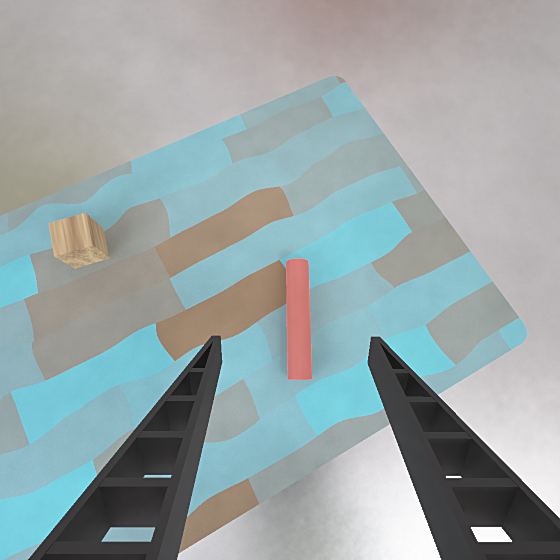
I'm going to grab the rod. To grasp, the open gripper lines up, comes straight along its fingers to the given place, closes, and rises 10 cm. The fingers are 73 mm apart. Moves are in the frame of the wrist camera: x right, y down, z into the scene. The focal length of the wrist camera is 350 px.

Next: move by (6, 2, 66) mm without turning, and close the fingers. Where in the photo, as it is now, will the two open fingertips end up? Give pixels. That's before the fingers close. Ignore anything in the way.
(246, 333) and (353, 334)

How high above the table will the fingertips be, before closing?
12 mm

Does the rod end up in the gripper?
Yes.

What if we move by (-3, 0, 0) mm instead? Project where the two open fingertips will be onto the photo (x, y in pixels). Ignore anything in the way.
(214, 349) and (362, 350)

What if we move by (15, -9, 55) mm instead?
(258, 317) and (370, 318)

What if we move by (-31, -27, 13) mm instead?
(167, 293) and (304, 294)

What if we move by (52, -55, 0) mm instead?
(326, 237) and (473, 238)

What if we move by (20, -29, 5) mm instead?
(262, 290) and (405, 291)

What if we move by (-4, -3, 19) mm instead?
(219, 337) and (352, 338)

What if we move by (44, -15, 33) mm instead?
(305, 311) and (429, 312)

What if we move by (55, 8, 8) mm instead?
(330, 362) and (471, 363)
